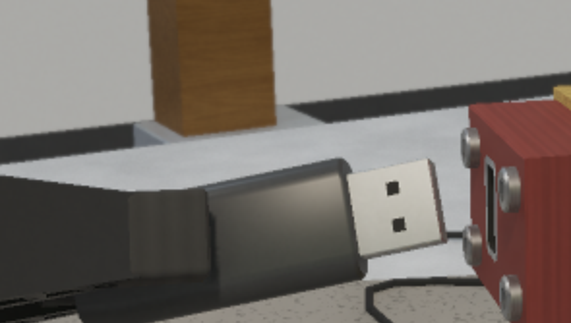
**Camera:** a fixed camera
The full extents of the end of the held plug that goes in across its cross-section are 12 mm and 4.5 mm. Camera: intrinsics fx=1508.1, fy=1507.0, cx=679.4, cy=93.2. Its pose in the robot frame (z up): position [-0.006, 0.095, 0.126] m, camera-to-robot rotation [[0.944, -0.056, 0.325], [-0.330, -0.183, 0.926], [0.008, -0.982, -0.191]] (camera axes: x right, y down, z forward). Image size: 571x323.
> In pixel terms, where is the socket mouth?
(491, 208)
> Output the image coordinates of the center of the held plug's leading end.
(438, 200)
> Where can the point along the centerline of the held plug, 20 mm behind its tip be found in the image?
(300, 228)
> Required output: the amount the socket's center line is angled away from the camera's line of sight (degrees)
78
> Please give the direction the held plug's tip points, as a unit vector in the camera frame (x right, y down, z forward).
[0.98, -0.20, 0.01]
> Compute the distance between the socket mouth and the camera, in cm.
21.9 cm
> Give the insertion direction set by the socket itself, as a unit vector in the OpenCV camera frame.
[0.94, -0.06, 0.32]
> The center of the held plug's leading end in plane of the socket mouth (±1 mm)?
No
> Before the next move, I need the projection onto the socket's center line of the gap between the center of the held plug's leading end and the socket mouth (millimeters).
7.5
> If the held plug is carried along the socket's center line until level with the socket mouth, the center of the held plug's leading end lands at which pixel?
(491, 196)
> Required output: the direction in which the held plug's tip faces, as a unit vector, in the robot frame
[0.94, -0.28, 0.20]
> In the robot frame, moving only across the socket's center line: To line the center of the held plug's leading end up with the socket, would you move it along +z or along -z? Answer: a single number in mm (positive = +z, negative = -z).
-1.8
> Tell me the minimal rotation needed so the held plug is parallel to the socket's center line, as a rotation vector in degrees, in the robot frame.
[0, 12, 16]
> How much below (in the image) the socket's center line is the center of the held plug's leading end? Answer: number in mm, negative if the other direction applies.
-1.7
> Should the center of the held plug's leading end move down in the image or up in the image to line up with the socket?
Down
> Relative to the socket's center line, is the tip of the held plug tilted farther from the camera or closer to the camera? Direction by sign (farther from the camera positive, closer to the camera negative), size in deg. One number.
-19
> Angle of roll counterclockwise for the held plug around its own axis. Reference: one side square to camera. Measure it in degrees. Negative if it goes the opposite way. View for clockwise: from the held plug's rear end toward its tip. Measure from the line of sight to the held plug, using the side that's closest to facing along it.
9
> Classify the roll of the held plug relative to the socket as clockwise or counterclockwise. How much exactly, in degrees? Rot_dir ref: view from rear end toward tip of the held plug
24° counterclockwise
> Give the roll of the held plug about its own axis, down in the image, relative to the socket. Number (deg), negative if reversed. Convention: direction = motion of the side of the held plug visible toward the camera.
-24
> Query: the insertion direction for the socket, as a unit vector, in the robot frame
[1.00, 0.00, 0.00]
